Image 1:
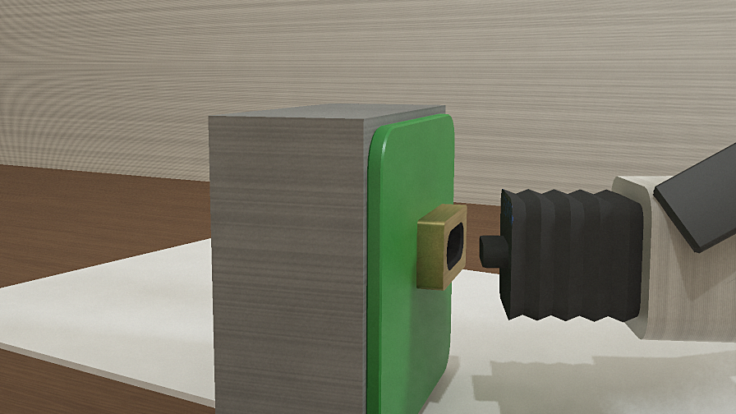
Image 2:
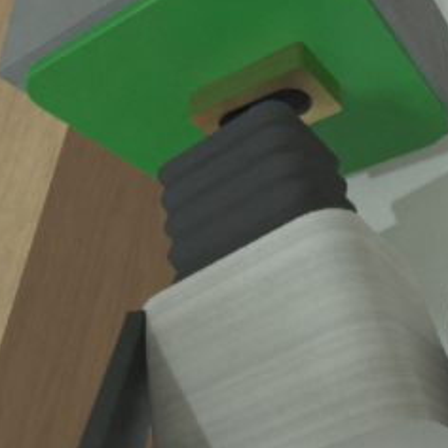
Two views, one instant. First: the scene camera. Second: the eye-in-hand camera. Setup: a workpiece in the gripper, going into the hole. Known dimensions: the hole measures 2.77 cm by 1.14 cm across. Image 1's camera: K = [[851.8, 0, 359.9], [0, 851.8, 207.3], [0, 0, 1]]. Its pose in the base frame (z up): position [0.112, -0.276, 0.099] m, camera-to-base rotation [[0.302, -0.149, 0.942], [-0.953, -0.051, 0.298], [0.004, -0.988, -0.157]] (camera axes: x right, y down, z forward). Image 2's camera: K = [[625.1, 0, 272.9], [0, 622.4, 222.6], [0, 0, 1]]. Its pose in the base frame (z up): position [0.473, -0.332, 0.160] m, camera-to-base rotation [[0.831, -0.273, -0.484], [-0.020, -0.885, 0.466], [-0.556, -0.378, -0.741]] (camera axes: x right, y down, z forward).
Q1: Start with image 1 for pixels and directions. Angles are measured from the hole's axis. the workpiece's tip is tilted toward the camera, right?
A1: yes
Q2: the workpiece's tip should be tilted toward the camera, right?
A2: no
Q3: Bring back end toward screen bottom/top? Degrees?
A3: Toward screen bottom, 3°
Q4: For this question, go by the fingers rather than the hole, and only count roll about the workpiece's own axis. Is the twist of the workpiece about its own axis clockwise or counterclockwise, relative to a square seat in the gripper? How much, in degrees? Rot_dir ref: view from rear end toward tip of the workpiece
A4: 29 degrees counterclockwise
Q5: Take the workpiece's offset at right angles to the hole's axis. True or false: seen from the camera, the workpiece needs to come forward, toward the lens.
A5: False
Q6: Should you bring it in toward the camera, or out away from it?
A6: Out away from it
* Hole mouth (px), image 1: (455, 245)
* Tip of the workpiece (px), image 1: (481, 251)
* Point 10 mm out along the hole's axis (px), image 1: (484, 247)
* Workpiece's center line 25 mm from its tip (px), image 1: (558, 252)
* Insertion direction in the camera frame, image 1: [-0.95, -0.05, 0.30]
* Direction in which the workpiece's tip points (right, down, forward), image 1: [-1.00, -0.01, 0.08]
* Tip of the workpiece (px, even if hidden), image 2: (246, 149)
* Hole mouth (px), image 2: (264, 114)
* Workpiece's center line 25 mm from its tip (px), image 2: (263, 219)
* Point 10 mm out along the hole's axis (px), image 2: (264, 142)
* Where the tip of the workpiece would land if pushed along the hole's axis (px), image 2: (246, 121)
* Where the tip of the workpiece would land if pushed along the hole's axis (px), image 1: (451, 249)
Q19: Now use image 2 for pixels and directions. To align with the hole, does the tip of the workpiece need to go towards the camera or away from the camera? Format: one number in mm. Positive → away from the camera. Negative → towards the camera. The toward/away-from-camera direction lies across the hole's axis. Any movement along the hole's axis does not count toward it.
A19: -3.7
